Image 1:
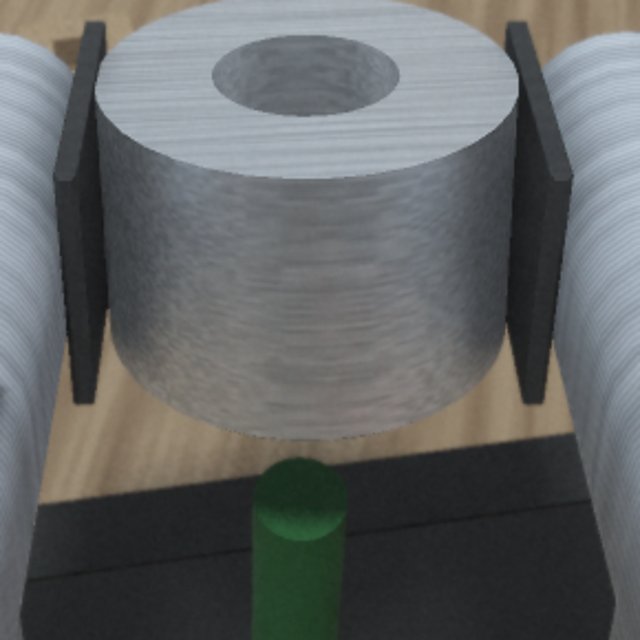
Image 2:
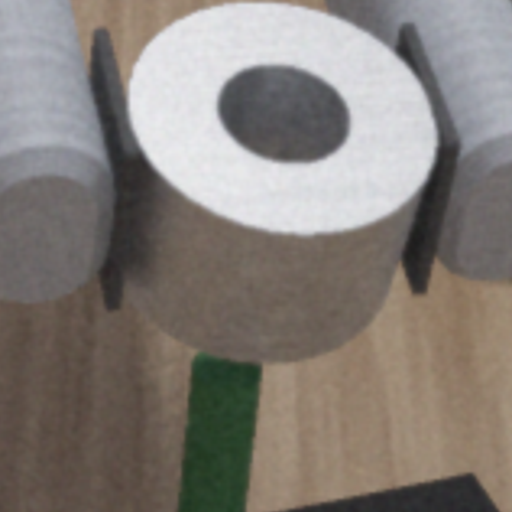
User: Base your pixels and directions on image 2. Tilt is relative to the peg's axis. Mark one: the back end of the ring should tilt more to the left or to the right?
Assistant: left
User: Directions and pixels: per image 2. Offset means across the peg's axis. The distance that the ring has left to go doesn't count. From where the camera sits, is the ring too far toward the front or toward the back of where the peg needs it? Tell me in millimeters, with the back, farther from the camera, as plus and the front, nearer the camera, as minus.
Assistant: -3.5 mm
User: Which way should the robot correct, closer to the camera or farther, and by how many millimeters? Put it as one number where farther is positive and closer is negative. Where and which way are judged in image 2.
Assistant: +3.5 mm
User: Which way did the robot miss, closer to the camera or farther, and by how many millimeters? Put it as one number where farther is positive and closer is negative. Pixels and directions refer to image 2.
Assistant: -3.5 mm
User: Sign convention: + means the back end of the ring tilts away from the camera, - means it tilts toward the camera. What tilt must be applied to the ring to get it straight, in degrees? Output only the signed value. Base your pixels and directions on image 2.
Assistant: +13.7
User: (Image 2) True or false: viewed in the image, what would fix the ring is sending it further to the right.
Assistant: False
